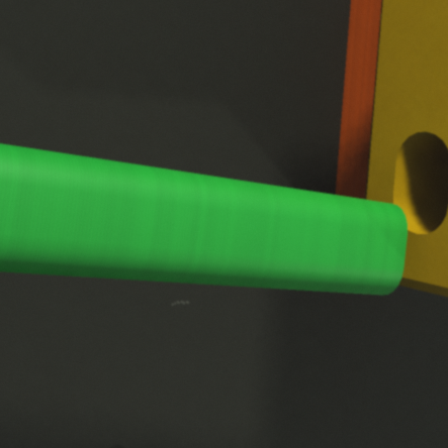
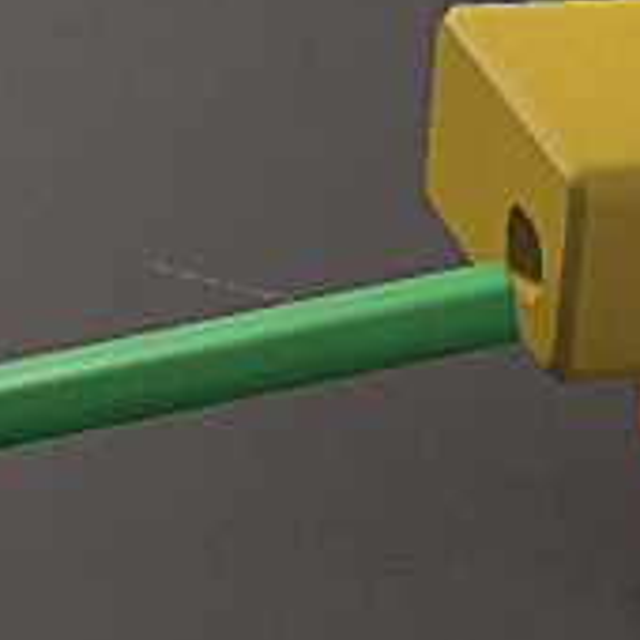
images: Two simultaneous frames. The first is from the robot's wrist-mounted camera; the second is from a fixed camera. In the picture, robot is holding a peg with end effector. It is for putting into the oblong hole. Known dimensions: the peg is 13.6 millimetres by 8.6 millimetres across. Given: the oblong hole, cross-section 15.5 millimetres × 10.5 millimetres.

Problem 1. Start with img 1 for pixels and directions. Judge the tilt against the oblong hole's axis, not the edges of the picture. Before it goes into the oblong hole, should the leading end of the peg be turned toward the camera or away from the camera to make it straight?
away
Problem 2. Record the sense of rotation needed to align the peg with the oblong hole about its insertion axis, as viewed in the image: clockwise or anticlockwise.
clockwise
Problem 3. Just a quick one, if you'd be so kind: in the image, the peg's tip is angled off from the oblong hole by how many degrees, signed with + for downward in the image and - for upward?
+10°
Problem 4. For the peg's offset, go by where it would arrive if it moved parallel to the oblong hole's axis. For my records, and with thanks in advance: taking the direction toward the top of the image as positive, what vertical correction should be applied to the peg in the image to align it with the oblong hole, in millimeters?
+9.5 mm
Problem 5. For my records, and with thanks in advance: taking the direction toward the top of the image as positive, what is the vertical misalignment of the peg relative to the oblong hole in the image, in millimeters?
-9.5 mm
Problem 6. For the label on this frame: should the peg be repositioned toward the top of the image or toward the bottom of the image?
Top
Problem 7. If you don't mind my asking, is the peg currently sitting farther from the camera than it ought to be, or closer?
farther
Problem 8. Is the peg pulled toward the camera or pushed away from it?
pushed
